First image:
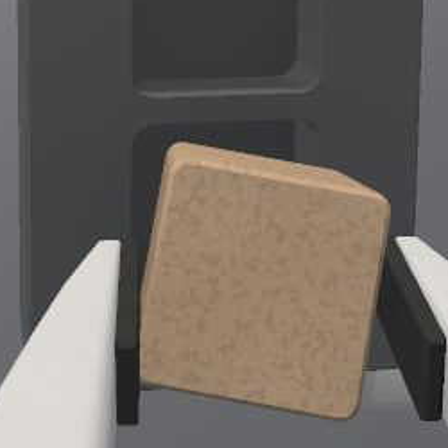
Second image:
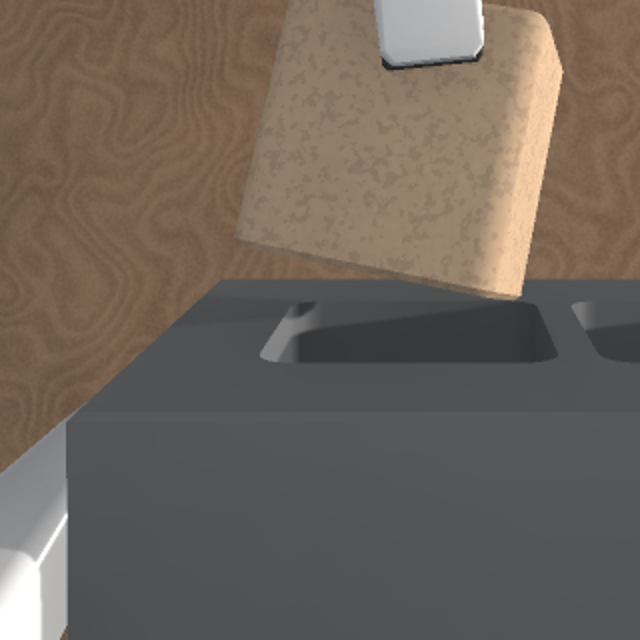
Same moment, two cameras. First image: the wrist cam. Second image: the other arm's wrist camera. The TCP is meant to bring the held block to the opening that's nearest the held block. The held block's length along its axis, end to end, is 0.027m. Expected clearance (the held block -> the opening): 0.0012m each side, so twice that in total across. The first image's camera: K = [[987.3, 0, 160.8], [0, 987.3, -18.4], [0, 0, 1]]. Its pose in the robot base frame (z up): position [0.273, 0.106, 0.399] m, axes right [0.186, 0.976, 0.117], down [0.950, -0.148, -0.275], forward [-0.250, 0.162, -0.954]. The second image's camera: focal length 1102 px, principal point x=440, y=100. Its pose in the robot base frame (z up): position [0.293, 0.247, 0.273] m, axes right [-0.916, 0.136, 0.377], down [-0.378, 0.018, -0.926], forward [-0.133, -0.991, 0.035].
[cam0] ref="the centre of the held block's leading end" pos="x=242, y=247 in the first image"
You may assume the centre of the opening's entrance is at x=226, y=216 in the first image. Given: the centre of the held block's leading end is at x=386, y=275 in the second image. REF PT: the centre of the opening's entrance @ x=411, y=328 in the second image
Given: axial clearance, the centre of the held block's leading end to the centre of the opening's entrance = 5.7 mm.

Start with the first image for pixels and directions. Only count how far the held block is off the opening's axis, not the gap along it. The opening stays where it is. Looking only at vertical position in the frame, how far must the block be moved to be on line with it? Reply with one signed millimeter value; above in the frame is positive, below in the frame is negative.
+2.6 mm
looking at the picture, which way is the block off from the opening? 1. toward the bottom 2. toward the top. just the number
1
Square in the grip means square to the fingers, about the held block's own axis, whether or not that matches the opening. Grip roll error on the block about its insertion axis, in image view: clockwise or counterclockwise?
clockwise
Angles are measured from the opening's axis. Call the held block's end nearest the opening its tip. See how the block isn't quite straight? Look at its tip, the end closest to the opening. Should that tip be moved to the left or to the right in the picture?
Left
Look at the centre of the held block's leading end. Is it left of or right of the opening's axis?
right
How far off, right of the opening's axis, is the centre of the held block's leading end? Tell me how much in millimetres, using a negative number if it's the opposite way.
0.9
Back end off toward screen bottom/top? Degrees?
Toward screen top, 12°
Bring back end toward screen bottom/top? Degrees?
Toward screen bottom, 12°
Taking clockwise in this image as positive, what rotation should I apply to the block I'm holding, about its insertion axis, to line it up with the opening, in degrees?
-11°
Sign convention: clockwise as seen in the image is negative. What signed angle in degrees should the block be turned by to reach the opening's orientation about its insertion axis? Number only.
11
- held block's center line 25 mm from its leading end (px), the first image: x=262, y=285
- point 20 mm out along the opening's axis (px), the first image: x=265, y=270
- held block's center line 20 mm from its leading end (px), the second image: x=425, y=88
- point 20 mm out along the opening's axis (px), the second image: x=411, y=136
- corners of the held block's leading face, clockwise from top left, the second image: x=233, y=245, x=308, y=257, x=515, y=300, x=486, y=297
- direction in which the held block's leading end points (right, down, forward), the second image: [-0.20, 0.97, -0.15]
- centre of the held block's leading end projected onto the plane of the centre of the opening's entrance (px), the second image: x=386, y=330
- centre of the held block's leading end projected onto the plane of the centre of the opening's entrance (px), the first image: x=232, y=233
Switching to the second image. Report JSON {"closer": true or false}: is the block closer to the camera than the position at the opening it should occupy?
{"closer": true}
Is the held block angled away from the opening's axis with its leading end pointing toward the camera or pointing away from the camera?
toward
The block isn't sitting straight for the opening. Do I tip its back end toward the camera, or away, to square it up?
Toward
